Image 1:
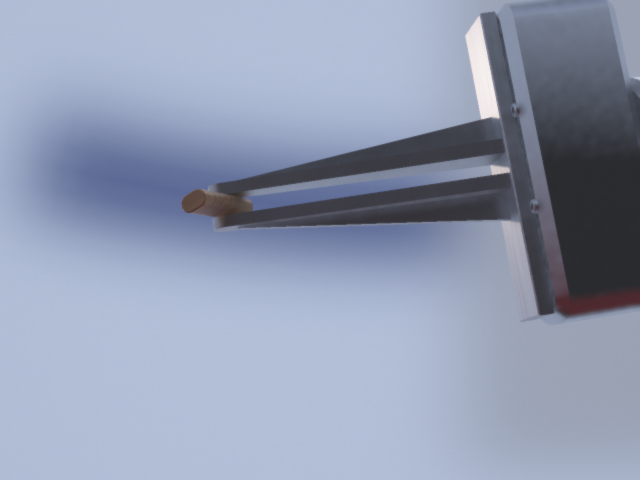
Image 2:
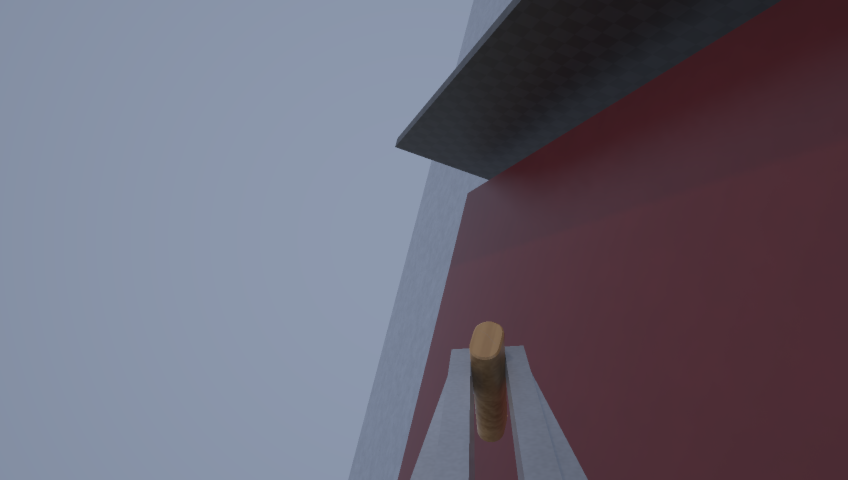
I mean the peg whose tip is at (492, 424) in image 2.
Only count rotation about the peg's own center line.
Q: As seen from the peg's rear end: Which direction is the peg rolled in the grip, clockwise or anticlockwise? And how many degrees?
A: clockwise, 16 degrees

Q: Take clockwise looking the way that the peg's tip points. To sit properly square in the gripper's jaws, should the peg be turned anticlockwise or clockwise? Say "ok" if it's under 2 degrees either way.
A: anticlockwise

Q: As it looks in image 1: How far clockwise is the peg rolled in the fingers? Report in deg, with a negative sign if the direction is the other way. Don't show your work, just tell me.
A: -16
